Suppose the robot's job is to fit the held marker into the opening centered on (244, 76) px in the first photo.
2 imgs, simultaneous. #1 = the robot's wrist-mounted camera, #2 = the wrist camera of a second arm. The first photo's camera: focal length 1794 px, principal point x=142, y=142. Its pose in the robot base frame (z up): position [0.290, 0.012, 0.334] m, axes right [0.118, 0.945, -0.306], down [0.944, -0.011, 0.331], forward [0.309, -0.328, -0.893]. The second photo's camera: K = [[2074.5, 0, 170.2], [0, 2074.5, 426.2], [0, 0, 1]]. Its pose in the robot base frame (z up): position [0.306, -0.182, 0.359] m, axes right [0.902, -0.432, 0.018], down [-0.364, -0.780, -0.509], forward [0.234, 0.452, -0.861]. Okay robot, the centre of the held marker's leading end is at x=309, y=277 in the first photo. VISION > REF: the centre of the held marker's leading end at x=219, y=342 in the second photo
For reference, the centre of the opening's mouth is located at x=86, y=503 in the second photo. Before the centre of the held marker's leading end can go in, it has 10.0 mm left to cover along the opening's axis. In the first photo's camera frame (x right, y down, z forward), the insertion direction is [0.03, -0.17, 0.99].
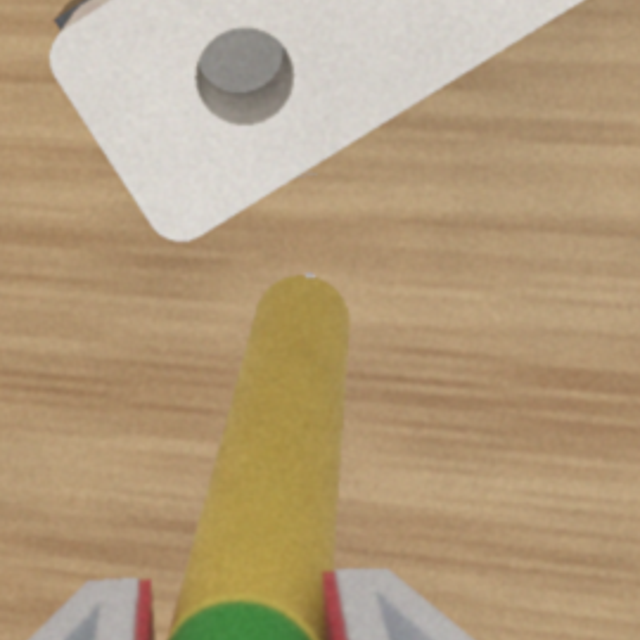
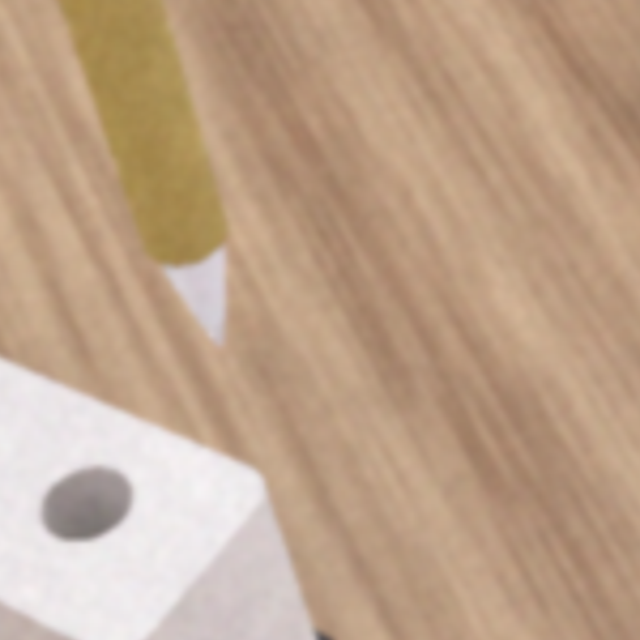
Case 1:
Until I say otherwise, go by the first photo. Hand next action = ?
Swing the held marker's tail end 6° right, pivoting on its leading end. Move the held marker 8.7 mm left and 25.8 mm up in the image. Then guide it straight in.
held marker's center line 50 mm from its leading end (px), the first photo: x=291, y=387
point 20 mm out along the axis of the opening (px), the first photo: x=248, y=97
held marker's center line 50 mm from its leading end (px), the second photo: x=137, y=85
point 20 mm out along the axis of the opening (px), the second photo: x=45, y=408
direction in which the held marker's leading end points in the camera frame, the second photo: [0.21, 0.58, 0.78]
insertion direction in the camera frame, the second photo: [0.25, 0.65, 0.72]
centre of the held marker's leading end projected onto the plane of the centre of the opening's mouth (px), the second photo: x=235, y=390
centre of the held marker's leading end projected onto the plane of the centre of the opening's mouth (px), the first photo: x=305, y=259
